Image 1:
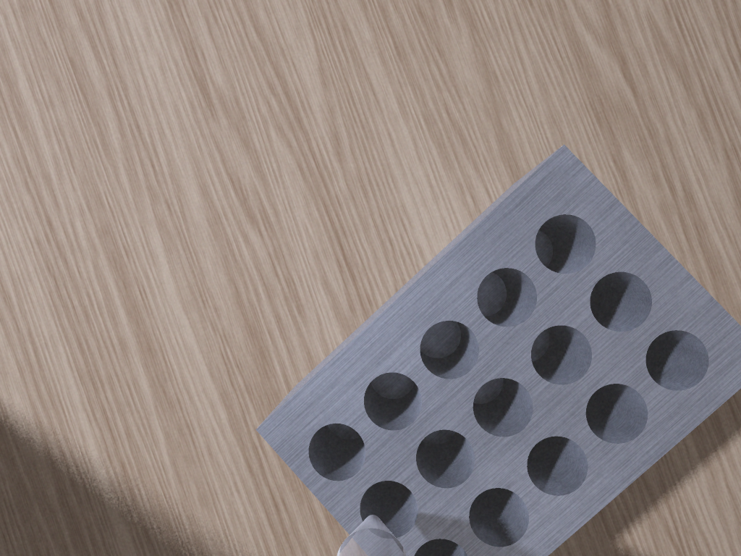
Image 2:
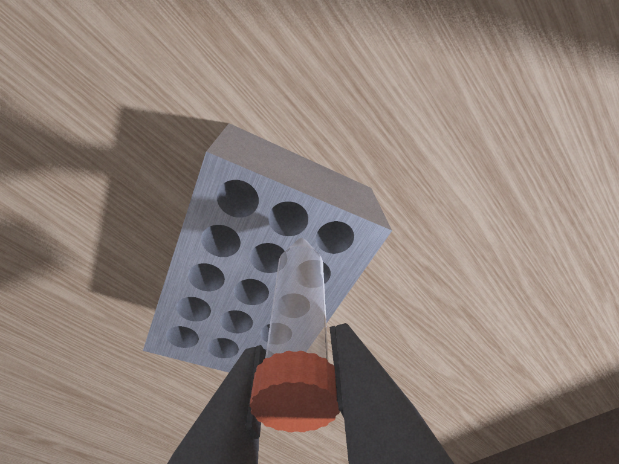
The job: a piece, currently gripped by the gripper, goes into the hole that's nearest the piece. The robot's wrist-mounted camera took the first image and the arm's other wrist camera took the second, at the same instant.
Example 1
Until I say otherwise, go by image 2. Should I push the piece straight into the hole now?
No. Move the piece 7 mm left and 3 mm toward the camera. Then slide it straight in.
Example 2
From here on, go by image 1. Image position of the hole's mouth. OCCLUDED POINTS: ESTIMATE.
(388, 509)
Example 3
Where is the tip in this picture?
(372, 522)
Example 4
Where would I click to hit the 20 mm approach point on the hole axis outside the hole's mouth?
(388, 550)
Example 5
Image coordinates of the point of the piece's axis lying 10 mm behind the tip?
(372, 545)
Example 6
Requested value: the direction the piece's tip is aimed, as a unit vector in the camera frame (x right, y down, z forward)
[0.02, 0.00, 1.00]
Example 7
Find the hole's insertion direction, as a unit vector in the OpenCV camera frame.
[0.06, 0.00, 1.00]
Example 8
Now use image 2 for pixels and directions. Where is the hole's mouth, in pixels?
(288, 219)
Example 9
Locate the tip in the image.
(301, 242)
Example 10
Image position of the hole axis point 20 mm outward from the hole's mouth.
(287, 241)
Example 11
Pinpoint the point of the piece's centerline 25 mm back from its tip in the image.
(300, 277)
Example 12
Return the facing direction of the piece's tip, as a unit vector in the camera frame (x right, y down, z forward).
[0.00, -0.53, 0.85]
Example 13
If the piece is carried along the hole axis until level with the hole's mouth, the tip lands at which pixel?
(301, 225)
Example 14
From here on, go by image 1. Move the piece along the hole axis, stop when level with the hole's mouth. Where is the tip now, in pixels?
(375, 493)
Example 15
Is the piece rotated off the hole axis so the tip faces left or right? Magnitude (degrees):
1.9° left
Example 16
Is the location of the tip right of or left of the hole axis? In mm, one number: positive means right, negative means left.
-5
